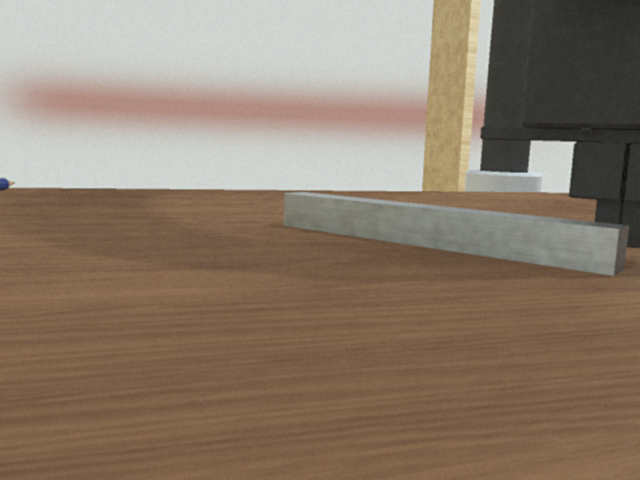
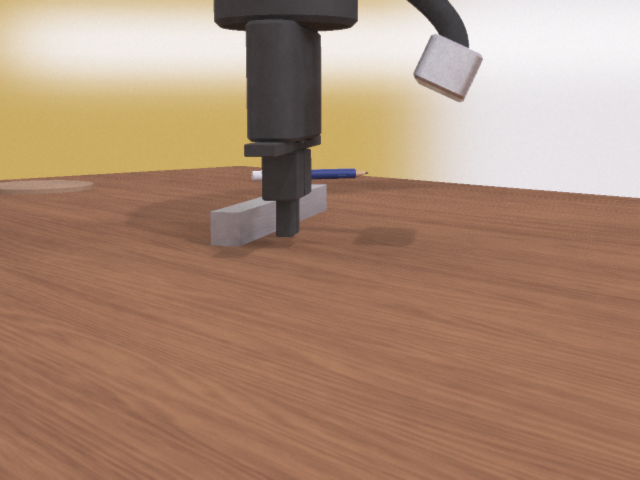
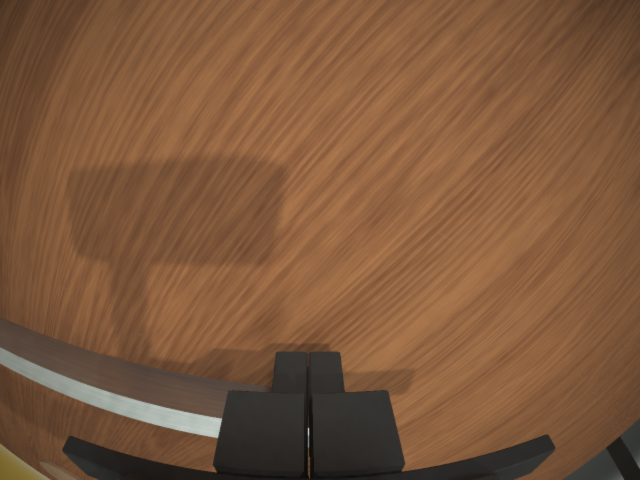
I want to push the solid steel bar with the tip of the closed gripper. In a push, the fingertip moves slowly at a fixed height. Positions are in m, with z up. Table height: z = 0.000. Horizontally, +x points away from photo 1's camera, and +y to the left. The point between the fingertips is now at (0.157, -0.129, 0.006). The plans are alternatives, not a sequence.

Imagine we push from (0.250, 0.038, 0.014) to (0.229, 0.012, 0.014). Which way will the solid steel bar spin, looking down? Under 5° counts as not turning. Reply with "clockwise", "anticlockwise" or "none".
none

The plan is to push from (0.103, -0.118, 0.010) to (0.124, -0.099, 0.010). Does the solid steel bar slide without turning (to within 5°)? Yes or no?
Yes

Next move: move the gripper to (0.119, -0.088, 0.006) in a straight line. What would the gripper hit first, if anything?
The solid steel bar
